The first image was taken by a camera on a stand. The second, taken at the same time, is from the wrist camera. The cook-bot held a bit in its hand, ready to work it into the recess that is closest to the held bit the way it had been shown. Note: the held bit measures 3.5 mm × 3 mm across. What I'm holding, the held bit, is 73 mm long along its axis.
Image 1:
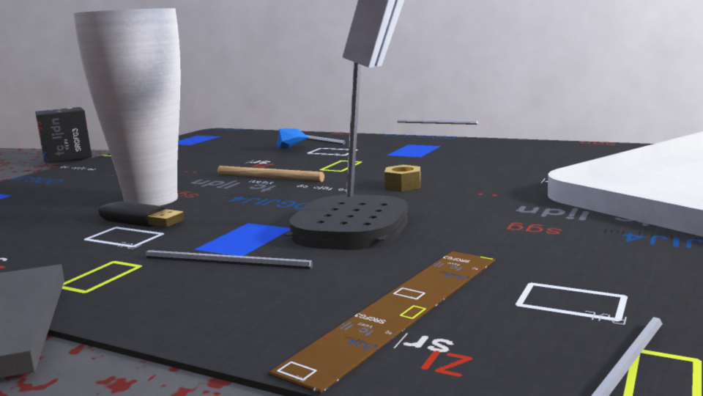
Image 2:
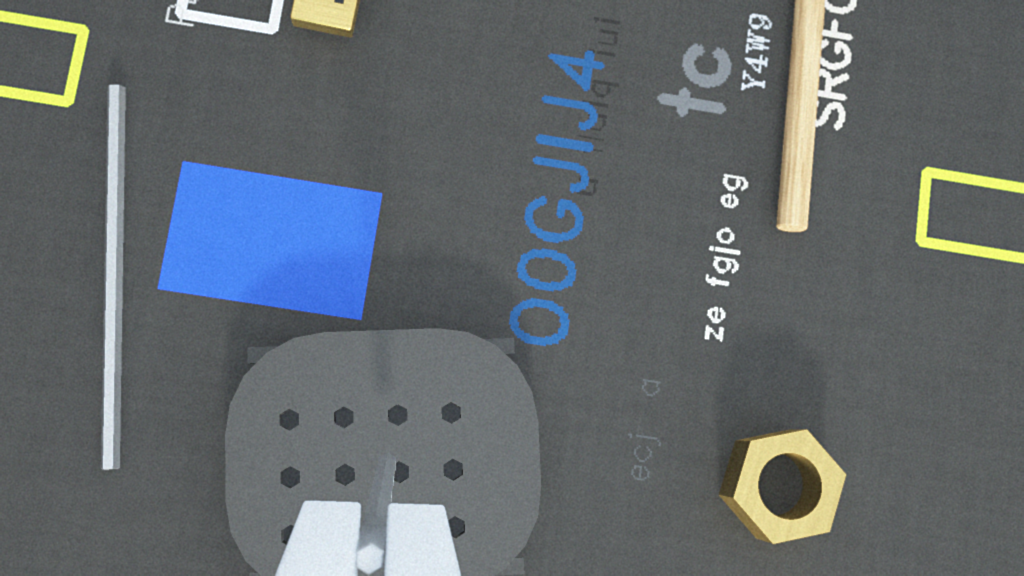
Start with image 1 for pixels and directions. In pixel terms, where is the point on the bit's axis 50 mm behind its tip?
(356,85)
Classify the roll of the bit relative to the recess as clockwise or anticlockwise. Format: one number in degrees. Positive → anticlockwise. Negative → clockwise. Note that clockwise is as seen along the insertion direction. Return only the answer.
-5.1
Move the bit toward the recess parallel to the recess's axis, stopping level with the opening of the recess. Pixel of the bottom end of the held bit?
(350,211)
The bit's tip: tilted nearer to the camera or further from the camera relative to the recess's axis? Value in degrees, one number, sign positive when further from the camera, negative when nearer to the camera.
1.9
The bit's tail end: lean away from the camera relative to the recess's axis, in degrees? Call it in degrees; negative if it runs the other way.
-1.9
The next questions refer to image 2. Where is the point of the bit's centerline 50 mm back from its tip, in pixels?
(377,516)
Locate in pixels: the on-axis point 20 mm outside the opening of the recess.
(397,476)
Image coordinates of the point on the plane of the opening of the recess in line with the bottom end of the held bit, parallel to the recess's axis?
(388,460)
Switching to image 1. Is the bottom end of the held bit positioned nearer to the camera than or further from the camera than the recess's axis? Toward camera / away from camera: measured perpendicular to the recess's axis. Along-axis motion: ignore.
Nearer
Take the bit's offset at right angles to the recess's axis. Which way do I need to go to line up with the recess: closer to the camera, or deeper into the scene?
Deeper into the scene.
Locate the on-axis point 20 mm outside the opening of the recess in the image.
(353,167)
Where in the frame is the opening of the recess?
(356,209)
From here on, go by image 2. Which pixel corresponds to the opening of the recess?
(399,472)
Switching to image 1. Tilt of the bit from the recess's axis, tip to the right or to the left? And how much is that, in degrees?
Left, 6.1°
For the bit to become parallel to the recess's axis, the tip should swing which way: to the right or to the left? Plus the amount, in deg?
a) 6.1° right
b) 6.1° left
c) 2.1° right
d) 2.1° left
a
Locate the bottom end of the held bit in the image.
(349,196)
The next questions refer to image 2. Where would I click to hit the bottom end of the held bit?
(387,461)
